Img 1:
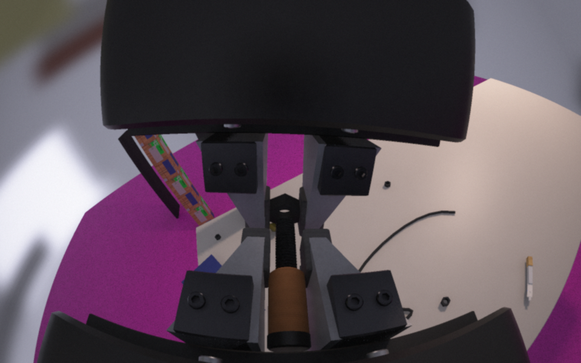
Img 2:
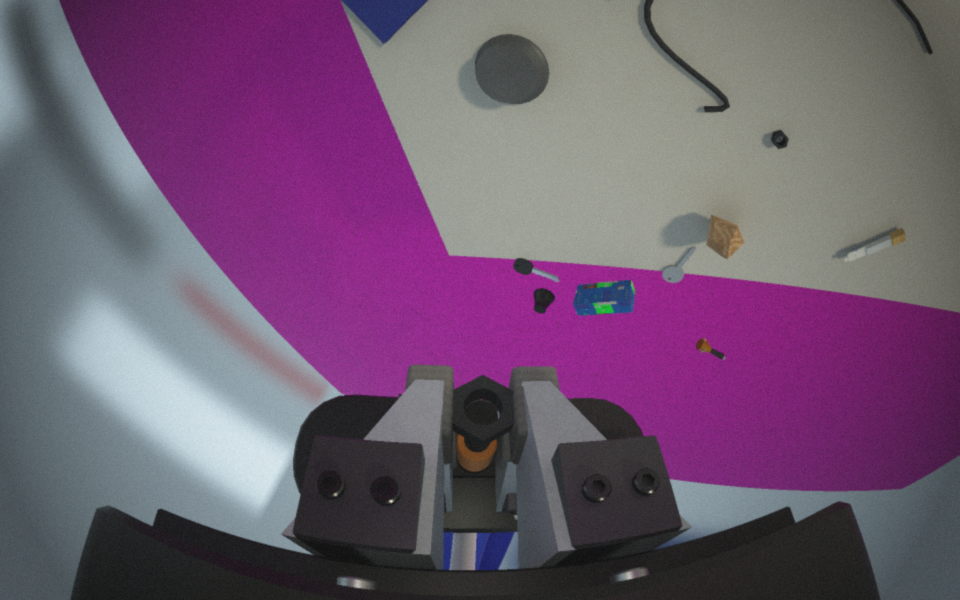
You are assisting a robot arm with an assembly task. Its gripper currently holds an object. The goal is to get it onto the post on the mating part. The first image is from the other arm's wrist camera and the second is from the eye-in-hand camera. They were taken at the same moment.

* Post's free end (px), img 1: (285, 222)
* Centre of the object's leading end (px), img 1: (284, 216)
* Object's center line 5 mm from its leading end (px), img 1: (284, 208)
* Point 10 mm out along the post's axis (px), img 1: (284, 206)
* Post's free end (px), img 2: (481, 416)
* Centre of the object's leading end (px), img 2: (481, 416)
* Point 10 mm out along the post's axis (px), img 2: (484, 402)
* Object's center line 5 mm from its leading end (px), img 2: (482, 409)
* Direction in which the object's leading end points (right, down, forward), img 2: [-0.05, 0.58, 0.82]
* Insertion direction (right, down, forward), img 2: [-0.05, 0.58, 0.82]
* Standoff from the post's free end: 2.6 mm
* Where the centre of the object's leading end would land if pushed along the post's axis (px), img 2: (480, 419)
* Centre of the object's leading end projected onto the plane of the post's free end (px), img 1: (284, 221)

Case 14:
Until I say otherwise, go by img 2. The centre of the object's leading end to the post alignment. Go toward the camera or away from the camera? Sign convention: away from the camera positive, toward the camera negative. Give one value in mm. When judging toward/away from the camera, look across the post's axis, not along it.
0.8

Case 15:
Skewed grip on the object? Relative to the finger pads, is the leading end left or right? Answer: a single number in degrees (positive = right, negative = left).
0
